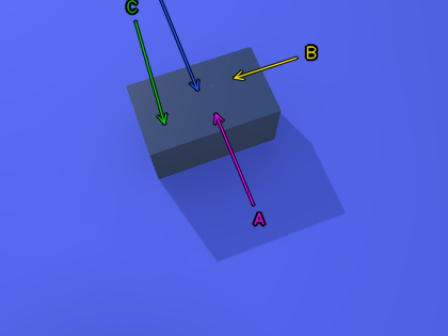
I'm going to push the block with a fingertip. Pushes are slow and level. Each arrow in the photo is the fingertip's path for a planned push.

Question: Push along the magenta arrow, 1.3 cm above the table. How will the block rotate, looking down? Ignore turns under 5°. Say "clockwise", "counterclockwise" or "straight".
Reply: counterclockwise
